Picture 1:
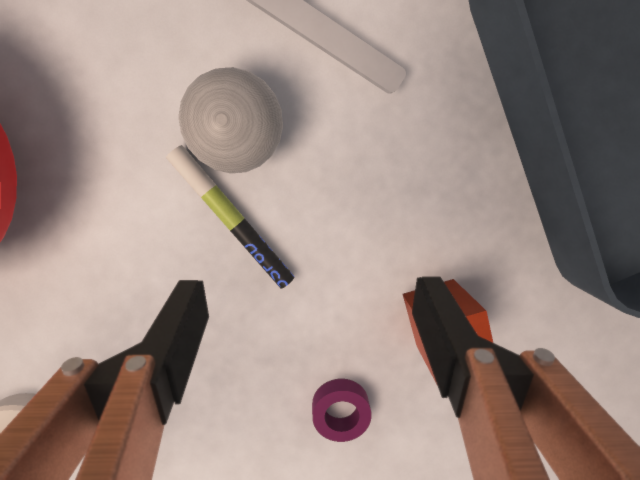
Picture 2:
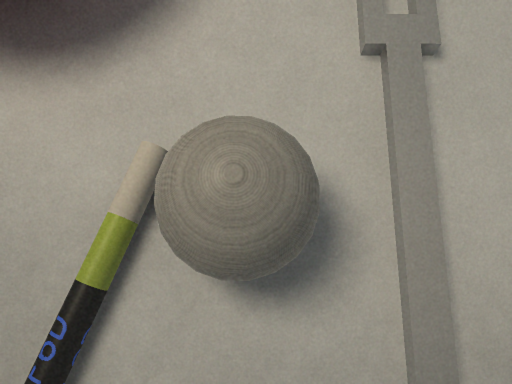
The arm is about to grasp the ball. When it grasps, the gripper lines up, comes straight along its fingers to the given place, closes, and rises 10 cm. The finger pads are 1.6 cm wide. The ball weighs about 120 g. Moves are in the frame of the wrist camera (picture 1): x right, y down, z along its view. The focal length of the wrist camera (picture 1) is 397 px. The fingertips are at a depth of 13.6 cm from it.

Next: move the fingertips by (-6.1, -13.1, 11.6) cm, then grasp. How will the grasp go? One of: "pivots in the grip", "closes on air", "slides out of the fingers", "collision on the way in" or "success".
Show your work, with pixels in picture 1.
Open fingertips: (162, 64) and (275, 64)
Their height above the table: 5.8 cm
Way in: clear.
The fingers overlap it by 0.5 cm from their tips.
They meet a corner or a slope.
That's too steep for friction to hold.
Answer: slides out of the fingers

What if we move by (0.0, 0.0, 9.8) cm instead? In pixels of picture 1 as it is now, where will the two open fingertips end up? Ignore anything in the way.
(254, 273) and (374, 272)

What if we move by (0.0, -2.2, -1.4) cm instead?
(193, 234) and (424, 231)

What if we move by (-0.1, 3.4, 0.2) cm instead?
(205, 397) and (409, 392)

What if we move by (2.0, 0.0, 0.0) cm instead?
(263, 298) and (470, 295)
